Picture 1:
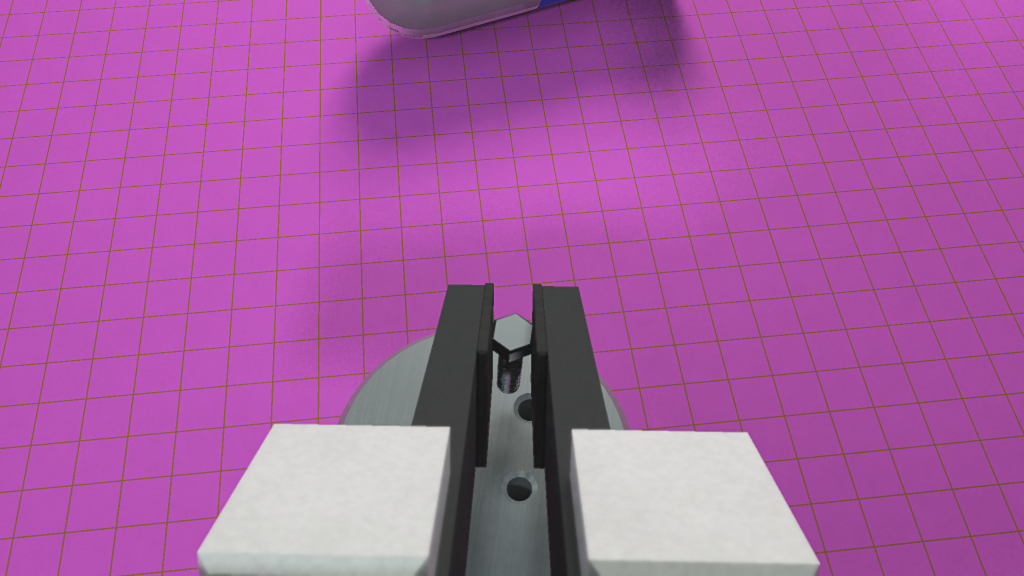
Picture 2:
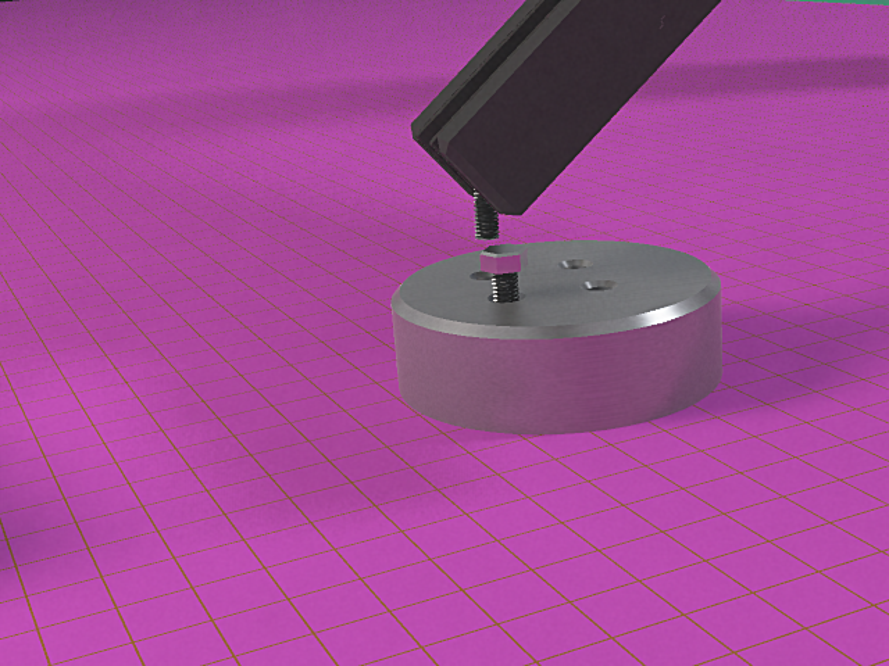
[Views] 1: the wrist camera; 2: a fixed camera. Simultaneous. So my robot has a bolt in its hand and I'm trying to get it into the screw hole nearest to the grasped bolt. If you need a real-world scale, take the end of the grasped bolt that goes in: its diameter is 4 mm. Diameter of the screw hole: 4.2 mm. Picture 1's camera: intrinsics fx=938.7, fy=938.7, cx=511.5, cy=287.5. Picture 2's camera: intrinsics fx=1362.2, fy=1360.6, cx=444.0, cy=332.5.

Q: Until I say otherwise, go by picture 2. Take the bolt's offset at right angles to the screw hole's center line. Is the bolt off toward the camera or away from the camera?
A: toward the camera
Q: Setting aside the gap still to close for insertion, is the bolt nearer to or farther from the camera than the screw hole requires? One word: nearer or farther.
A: nearer
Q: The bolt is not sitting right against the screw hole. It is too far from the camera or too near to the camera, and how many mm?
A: Too near to the camera, by 3.9 mm.
